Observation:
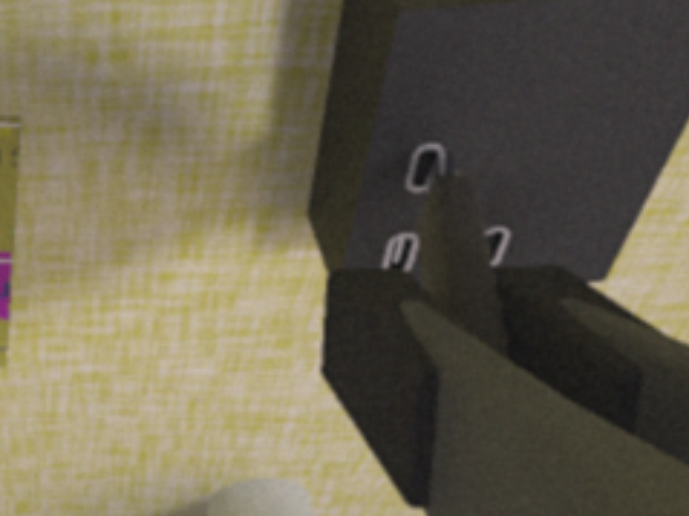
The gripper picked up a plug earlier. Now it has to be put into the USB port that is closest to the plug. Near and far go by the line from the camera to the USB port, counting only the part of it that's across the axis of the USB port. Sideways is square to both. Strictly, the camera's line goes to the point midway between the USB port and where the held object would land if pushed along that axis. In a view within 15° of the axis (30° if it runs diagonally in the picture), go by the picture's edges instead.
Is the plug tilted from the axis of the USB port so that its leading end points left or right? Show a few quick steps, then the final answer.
Leading end at x=440, y=169
20 mm back along its center line: x=455, y=274
If it were straight, that would be at x=496, y=275
The difference has a component of 35.9 px left
At about 7.86 px/mm, that's 35.9 / 7.86 = 4.6 mm
Its rear end leans asin(4.6 / 20) = 13° that way, so its leading end points right
Answer: Right
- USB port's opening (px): x=424, y=167
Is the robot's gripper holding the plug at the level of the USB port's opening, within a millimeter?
Yes
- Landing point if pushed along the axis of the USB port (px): x=438, y=167
